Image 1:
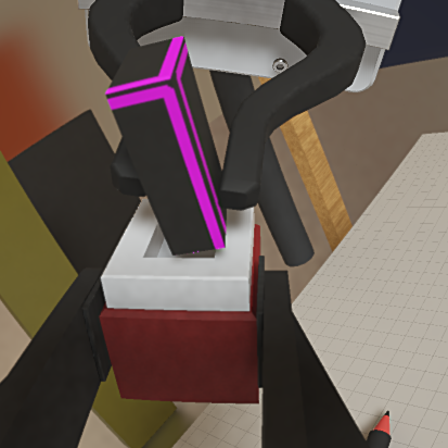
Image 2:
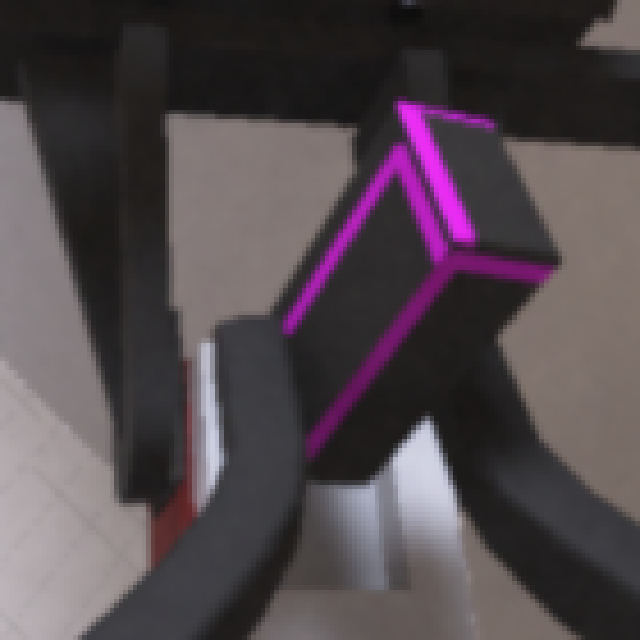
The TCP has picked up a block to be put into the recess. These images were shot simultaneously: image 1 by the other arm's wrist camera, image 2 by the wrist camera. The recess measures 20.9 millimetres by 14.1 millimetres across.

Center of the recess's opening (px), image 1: (186, 231)
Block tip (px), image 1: (201, 221)
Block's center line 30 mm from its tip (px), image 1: (153, 82)
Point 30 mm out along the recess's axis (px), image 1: (175, 89)
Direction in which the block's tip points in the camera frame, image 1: [0.17, 0.73, 0.66]
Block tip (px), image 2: (304, 416)
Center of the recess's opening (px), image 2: (334, 491)
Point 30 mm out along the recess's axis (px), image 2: (450, 378)
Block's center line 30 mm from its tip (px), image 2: (453, 209)
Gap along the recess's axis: 5.5 mm
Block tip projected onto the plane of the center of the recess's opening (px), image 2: (289, 435)
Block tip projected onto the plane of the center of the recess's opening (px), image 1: (203, 246)
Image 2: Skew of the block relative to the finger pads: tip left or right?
Left
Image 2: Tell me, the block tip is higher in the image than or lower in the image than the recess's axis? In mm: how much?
Higher, 6.1 mm
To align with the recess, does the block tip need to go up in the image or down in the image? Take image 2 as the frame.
Down
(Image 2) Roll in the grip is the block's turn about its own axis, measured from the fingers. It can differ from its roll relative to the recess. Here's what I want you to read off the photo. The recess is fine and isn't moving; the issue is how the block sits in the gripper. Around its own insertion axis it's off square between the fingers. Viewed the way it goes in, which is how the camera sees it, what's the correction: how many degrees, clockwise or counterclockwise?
5 degrees clockwise
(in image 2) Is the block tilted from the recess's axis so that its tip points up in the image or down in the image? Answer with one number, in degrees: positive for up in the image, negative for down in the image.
-15
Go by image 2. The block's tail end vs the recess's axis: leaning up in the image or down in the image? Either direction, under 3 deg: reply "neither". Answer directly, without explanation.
Up
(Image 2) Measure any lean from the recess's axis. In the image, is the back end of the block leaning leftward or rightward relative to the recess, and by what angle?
Rightward, 10°
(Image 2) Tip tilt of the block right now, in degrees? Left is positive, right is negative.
+10°
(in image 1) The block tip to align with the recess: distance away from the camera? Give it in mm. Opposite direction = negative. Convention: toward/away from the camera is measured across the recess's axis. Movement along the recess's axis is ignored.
6.9
